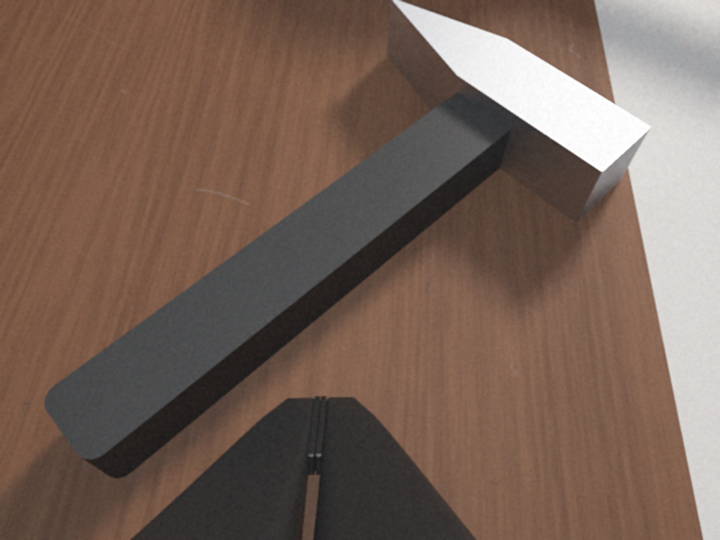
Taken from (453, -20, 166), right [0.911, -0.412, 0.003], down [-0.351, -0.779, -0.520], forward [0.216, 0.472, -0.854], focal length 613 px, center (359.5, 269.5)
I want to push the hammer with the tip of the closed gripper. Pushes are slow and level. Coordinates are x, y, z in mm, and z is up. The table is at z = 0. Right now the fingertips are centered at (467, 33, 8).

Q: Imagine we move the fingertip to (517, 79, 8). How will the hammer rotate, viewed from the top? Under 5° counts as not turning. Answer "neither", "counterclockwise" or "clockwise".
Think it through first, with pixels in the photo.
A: The push goes from (320, 404) to (412, 214).
In the photo, it goes mostly up.
The center of mass is at (496, 122). Projected to the push's height, it's at (493, 132).
The push's line passes left of the center of mass.
Pushing up, left of the center of mass, turns it clockwise.
Answer: clockwise

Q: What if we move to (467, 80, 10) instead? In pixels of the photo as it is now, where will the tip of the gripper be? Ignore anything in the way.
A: (260, 264)
